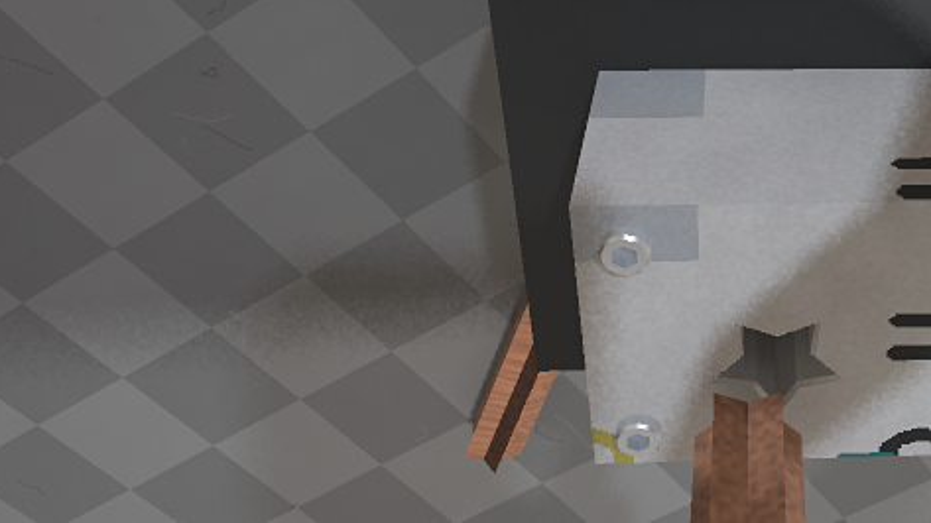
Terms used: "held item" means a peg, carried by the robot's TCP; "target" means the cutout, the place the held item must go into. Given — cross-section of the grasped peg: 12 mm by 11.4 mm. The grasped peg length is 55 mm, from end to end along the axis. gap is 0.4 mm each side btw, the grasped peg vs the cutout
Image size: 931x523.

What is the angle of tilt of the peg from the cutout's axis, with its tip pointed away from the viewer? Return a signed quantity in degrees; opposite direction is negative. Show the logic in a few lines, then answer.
If it were straight, the peg would be seen about 50° from end-on
It's seen about 50° from end-on
Its tail end leans 50 - 50 = 0°
Answer: 0
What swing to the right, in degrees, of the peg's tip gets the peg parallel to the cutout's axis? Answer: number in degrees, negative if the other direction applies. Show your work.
Tip at x=748, y=424
10 mm back along its center line: x=748, y=502
If it were straight, that would be at x=748, y=502
The difference has a component of 0.0 px to the right
At about 9.63 px/mm, that's 0.0 / 9.63 = 0.0 mm
Its tail end leans asin(0.0 / 10) = 0° that way
Answer: 0
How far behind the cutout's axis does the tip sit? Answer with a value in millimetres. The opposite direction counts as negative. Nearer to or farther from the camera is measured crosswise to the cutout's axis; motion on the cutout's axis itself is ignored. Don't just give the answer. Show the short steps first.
Tip at x=748, y=424, cutout at x=777, y=365
Gap along the axis ≈ 4.4 mm
Pushed straight in, it lands at x=748, y=393
Its miss has a component of 27.0 px away from the viewer
Scale that way ≈ 6.22 px/mm
Offset = 27.0 / 6.22 = 4.3 mm
Answer: 4.3
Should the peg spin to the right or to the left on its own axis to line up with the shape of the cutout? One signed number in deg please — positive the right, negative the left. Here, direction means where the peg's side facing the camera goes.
0
